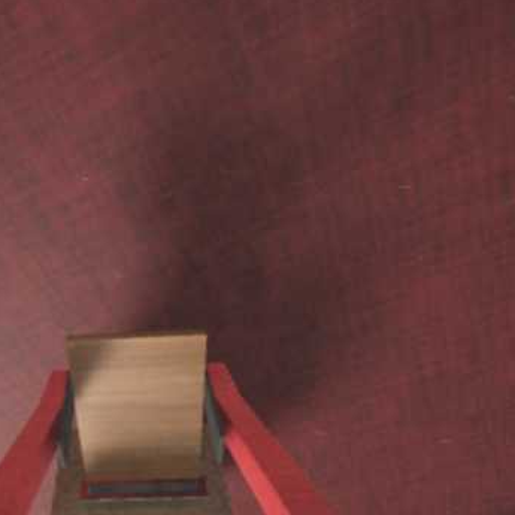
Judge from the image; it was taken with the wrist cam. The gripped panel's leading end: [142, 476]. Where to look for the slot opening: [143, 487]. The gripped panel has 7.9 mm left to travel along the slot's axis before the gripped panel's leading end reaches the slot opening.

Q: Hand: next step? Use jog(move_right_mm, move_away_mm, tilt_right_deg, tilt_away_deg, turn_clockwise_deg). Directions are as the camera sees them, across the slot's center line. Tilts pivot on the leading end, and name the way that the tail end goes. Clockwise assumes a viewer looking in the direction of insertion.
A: jog(0.1, 0.1, 0, 0, 0)
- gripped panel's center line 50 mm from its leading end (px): [138, 391]
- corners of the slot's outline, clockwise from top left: [88, 485], [197, 482], [199, 490], [88, 493]
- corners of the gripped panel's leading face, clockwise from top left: [87, 474], [197, 471], [199, 478], [86, 481]
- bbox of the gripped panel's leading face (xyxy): [86, 471, 199, 481]
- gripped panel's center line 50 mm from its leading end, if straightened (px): [138, 391]
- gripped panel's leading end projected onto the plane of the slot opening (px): [142, 488]
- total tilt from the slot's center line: 0°
